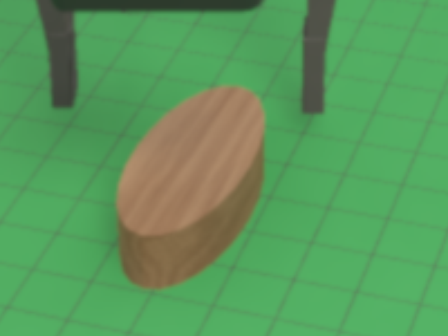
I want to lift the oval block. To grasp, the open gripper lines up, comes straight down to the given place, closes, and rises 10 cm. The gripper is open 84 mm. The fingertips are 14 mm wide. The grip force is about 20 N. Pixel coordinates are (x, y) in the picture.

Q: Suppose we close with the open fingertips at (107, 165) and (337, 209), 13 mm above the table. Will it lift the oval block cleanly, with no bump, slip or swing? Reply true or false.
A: true
